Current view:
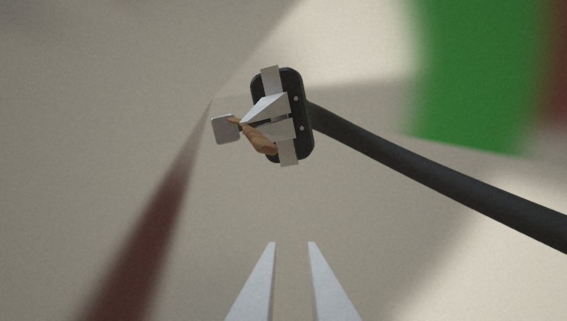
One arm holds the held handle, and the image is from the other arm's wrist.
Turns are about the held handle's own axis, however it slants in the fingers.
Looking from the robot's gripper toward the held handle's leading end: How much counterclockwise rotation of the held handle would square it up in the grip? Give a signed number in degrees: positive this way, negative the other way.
-26.3
